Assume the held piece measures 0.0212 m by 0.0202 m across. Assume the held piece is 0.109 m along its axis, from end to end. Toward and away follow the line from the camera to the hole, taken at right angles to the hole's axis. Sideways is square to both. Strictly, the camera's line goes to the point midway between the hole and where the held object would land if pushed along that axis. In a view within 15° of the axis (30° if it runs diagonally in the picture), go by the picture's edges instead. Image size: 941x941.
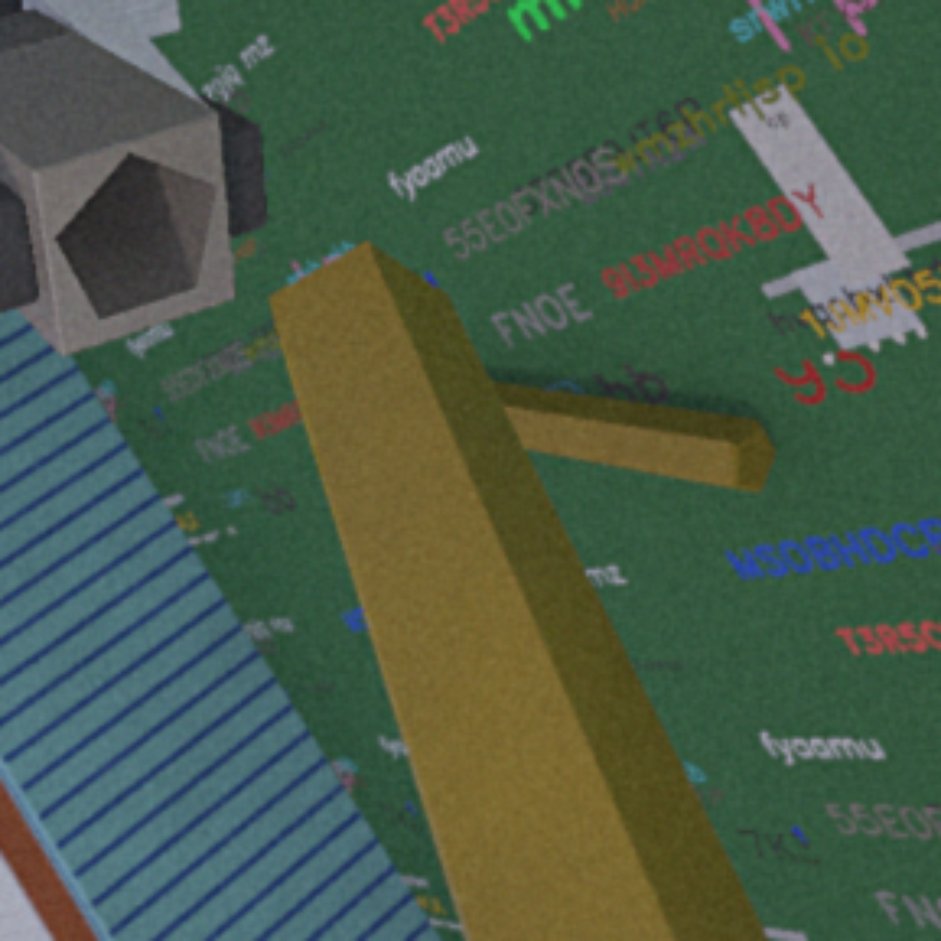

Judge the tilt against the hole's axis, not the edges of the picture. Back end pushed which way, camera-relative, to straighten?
Away from the camera.
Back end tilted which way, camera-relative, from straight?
Toward the camera.
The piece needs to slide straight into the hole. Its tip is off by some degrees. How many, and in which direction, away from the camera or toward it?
9.5 degrees, away from the camera.
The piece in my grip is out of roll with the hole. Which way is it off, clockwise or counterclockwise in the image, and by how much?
Clockwise, by 7.7°.
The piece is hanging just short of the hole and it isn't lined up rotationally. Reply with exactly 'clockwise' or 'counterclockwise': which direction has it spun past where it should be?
clockwise
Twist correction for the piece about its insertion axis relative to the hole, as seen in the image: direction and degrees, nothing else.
counterclockwise 7.7°
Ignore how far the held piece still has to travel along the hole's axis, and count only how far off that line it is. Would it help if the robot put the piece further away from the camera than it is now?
No
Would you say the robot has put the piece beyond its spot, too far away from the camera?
Yes
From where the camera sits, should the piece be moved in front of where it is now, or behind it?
in front
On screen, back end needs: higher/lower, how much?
Higher, 19.5°
